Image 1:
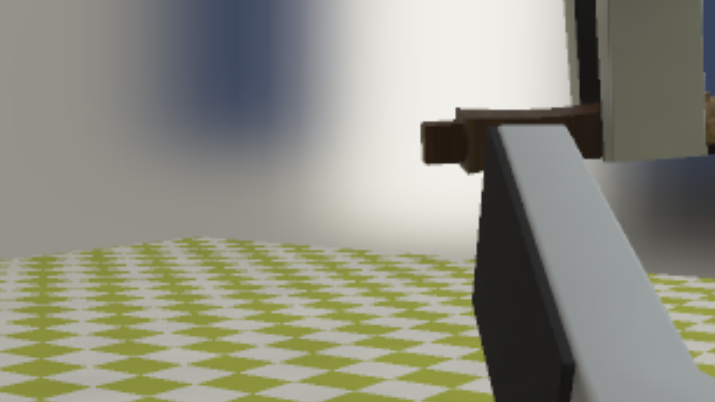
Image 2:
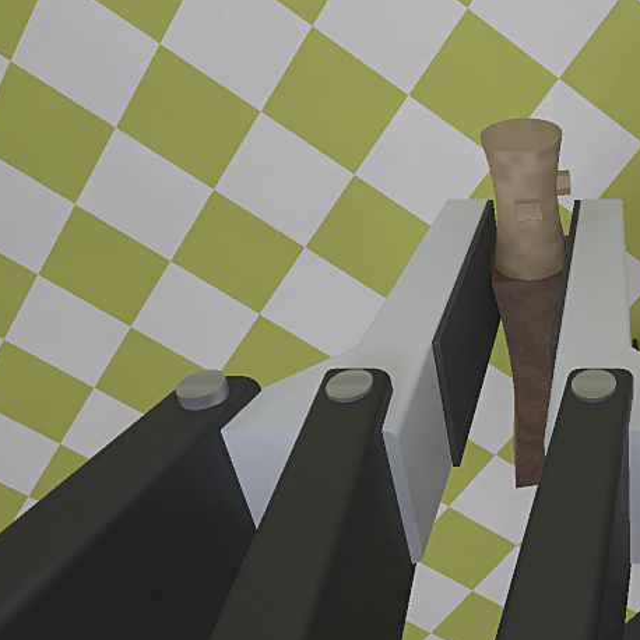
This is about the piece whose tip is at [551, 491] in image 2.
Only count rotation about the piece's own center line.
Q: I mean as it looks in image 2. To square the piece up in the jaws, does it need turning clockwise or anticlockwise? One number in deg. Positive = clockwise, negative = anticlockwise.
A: +11
